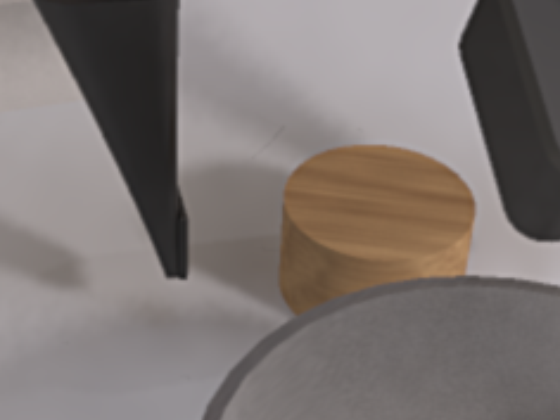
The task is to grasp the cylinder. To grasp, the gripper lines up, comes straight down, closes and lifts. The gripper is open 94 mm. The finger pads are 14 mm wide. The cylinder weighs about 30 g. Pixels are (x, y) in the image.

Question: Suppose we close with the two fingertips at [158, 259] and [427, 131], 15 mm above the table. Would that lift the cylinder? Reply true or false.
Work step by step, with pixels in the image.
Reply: Way in: clear.
The fingers overlap it by 12 mm from their tips.
They meet a corner or a slope.
That's too steep for friction to hold.
Answer: false
